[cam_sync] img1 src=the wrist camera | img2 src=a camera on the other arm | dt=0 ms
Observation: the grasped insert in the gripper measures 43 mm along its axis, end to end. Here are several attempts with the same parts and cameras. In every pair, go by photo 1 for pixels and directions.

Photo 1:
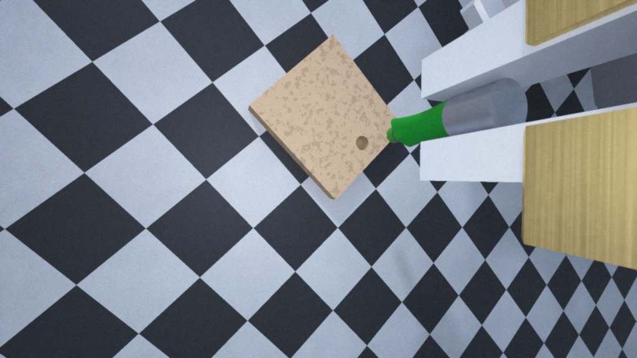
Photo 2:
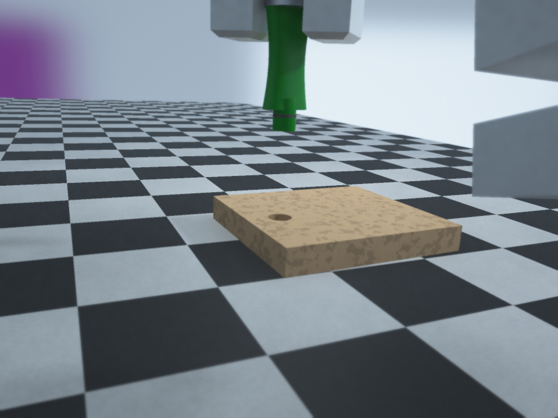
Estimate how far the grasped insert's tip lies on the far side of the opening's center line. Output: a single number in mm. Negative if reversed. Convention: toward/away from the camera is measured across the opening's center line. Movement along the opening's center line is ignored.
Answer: 0
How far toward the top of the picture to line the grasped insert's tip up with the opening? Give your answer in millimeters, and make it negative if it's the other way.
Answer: 0
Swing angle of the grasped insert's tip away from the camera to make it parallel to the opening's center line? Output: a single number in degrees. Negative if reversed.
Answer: 0.0
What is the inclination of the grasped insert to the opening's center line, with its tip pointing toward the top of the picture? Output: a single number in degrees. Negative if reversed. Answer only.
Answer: 0.0

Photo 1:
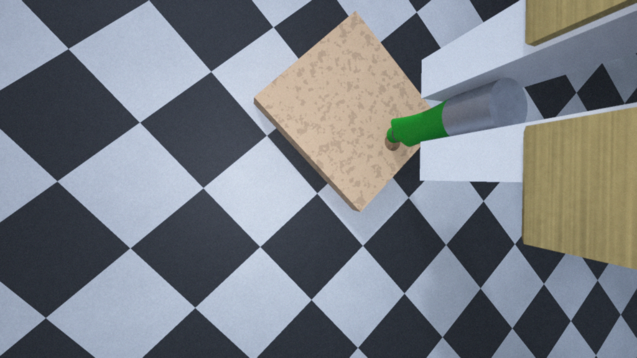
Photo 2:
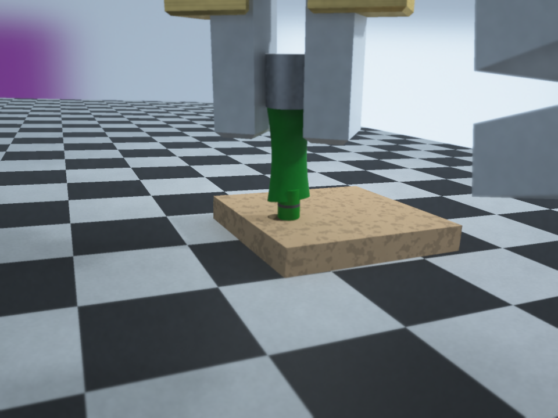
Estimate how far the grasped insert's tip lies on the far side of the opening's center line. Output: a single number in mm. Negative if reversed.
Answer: 1
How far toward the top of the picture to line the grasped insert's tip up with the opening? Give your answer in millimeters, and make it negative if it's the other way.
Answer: -2
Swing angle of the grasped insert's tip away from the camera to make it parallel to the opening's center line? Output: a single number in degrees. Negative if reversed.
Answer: 3.3
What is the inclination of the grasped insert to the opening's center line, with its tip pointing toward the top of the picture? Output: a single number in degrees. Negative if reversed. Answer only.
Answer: 2.3

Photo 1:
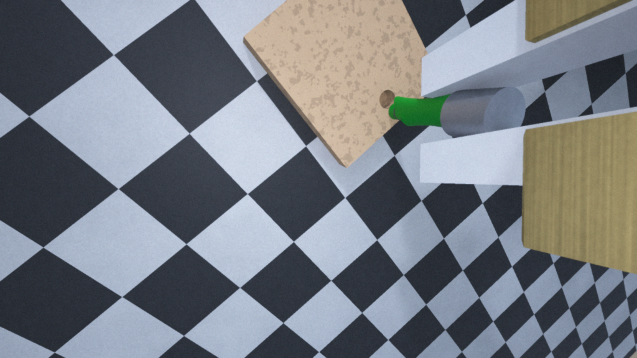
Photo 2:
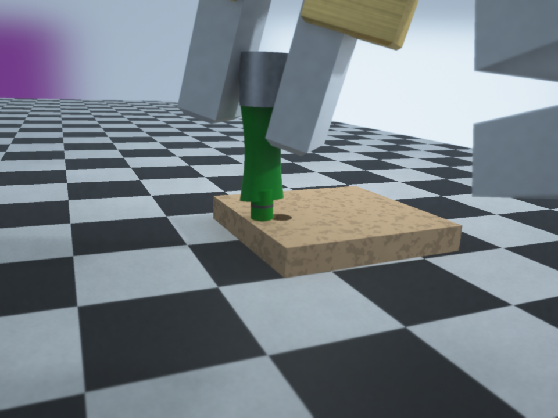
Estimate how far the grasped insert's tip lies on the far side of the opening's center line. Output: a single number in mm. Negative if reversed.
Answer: 3
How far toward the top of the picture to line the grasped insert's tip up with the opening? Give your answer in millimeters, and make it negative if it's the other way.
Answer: 4
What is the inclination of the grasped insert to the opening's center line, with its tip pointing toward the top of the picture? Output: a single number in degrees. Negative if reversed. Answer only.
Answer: 1.0
